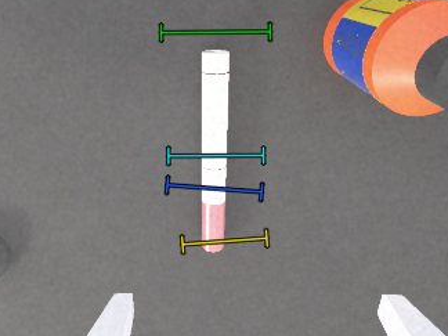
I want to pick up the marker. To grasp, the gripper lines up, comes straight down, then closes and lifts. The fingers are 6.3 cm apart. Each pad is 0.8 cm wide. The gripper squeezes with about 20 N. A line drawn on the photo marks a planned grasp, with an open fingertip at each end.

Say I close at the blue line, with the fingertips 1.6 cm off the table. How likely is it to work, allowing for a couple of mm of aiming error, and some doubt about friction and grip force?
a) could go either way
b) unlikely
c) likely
b
